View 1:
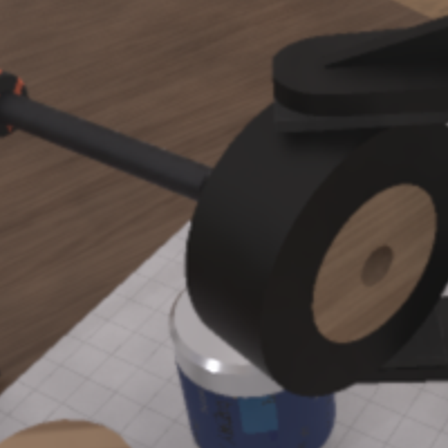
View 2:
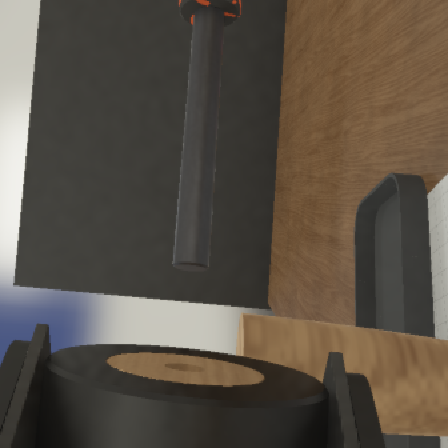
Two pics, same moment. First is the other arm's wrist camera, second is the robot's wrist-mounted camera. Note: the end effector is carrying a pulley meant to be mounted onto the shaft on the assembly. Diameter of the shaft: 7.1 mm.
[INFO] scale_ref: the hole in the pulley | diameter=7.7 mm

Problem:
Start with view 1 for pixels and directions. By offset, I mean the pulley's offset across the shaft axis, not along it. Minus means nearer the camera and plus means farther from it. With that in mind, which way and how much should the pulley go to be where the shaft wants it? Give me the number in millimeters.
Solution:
-1.2 mm
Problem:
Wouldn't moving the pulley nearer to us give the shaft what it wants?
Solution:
Yes
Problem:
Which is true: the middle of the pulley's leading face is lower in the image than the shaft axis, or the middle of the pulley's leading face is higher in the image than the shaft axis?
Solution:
Higher
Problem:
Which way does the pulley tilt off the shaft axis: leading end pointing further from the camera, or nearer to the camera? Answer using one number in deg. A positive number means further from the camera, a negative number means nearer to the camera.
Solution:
9
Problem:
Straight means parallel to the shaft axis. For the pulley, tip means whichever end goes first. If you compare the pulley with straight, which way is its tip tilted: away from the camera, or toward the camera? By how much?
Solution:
Away from the camera, 9 degrees
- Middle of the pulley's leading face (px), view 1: (297,216)
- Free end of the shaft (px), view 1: (212,187)
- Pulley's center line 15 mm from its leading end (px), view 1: (357,253)
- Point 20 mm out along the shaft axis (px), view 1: (300,221)
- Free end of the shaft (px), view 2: (190,268)
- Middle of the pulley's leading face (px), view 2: (185,367)
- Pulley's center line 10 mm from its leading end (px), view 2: (180,425)
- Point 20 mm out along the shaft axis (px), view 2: (182,376)
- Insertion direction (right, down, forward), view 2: [0.10, -0.92, 0.39]
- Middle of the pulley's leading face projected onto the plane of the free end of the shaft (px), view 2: (192,267)
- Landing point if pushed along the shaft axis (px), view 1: (217,185)
